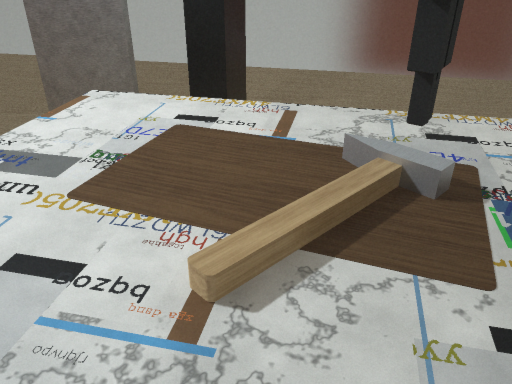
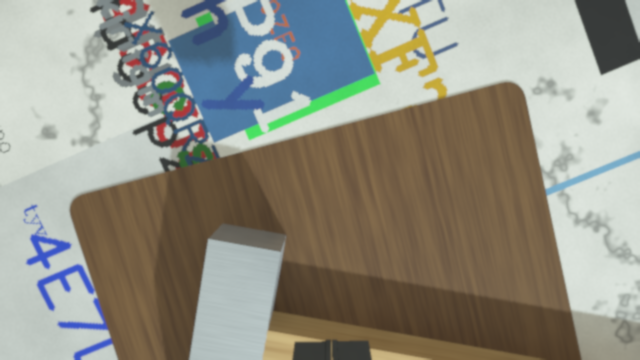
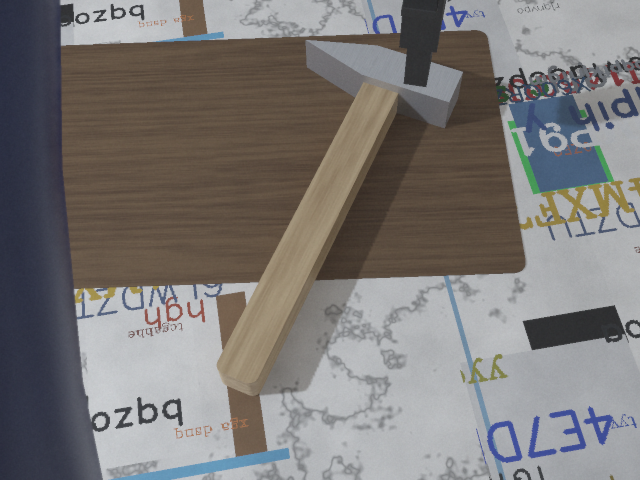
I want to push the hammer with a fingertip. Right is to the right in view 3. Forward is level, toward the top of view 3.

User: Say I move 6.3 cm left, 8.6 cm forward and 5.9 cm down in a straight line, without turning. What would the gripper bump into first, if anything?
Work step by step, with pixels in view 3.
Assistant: Path of the gripper's tip: (417, 73) to (316, 36)
Height above the table: 7.5 cm to 1.6 cm
After 9.7 cm, a finger hits the hammer at (344, 45).
Answer: The hammer
